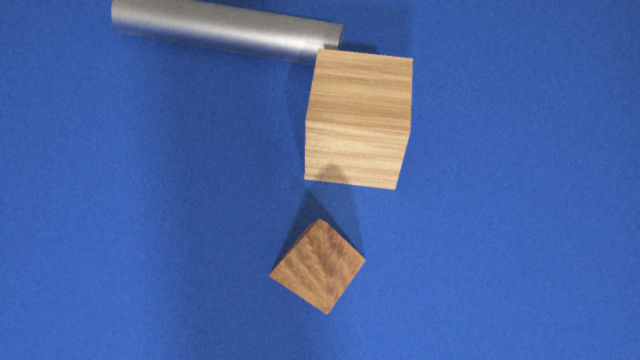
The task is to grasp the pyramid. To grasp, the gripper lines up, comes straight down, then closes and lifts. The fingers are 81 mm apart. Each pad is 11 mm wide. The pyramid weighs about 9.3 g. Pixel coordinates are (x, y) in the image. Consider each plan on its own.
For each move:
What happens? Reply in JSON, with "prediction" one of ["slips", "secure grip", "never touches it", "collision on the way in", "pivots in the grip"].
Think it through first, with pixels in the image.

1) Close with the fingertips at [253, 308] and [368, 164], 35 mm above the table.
Way in: clear.
The fingers overlap it by 5 mm from their tips.
Width at the pads: 5 mm
Once gripped, the pads press on it about 20° from head-on.
Weight: about 9.3 g
Center of mass: [318, 256], 0 mm horizontally from the middle of where it's gripped
The pads can hold that.
Answer: {"prediction": "secure grip"}

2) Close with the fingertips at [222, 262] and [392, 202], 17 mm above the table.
Way in: clear.
The fingers overlap it by 18 mm from their tips.
They meet a corner or a slope.
That's too steep for friction to hold.
Answer: {"prediction": "slips"}
